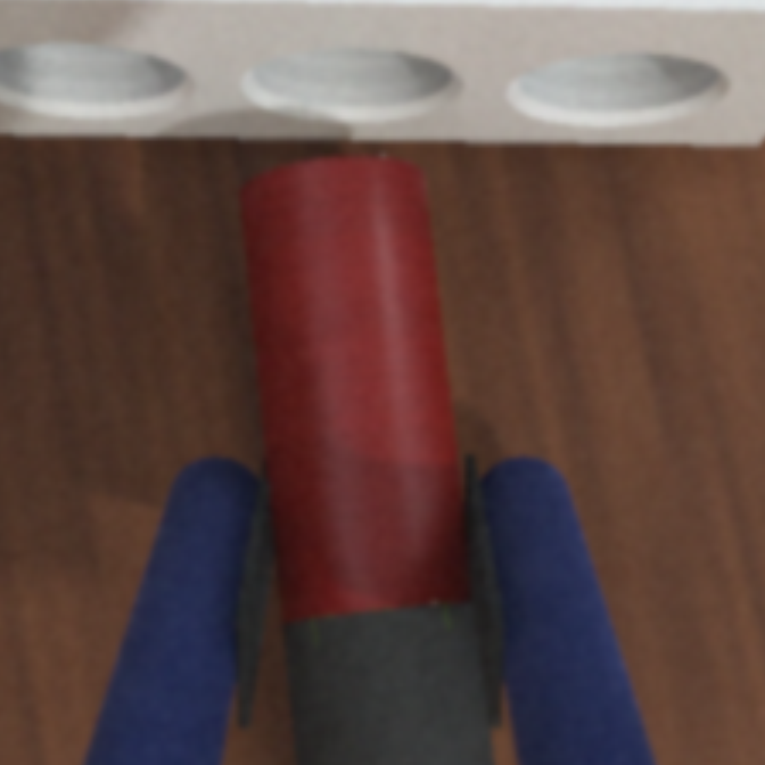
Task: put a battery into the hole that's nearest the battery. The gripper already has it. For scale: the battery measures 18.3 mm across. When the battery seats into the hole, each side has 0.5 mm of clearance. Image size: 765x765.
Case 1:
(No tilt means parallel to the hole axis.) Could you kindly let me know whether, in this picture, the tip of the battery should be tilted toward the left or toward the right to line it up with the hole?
The tip should be tilted toward the right.
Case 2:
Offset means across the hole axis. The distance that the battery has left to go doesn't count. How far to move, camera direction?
4.6 mm toward the camera.
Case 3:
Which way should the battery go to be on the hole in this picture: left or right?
right
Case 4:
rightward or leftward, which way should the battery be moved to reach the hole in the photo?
rightward
